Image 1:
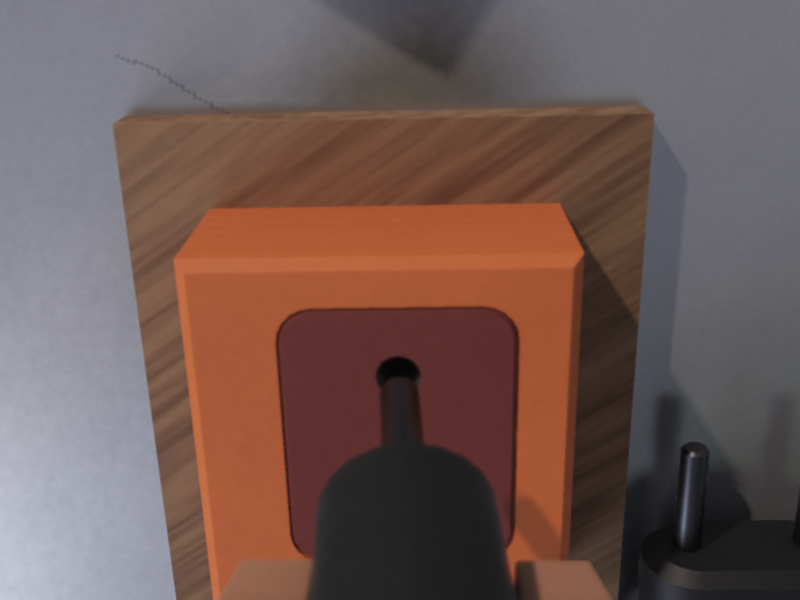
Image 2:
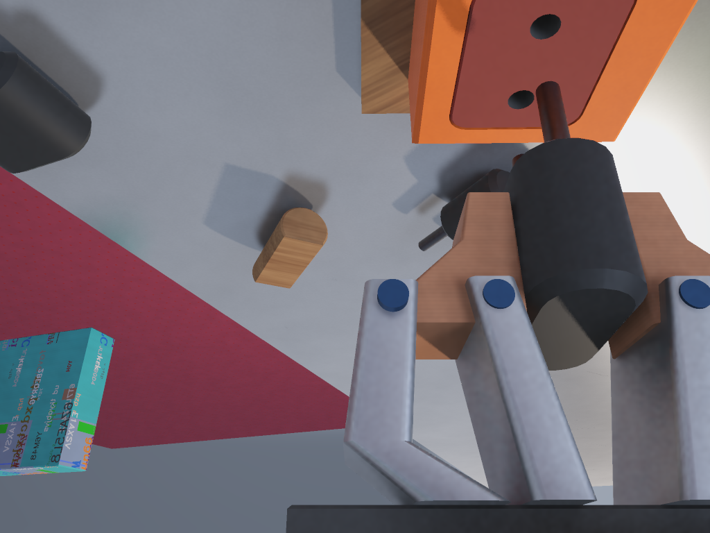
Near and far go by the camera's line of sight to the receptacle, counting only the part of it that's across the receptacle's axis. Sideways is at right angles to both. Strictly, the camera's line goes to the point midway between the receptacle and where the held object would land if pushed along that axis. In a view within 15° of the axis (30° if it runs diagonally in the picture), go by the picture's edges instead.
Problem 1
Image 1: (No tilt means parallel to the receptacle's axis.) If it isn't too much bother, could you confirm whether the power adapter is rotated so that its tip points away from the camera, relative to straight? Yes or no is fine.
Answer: No

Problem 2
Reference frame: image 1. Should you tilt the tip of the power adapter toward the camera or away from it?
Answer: away

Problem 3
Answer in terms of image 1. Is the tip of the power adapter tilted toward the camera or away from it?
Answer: toward

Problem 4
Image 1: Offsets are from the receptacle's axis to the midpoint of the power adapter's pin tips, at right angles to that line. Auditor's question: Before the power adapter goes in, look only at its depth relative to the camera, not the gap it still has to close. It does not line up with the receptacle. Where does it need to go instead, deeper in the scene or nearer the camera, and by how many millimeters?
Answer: Deeper in the scene, 4.6 mm

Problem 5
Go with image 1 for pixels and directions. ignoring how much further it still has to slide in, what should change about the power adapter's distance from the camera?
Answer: make it farther

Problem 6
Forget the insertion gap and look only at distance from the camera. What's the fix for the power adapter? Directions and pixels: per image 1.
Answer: Move it away from the camera.

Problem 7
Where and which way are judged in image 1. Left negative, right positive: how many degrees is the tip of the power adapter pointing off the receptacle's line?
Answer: -3°

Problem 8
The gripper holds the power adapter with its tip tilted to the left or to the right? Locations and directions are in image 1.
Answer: The tip is tilted to the left.

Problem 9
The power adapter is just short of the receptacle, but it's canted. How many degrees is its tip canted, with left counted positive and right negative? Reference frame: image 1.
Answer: +3°
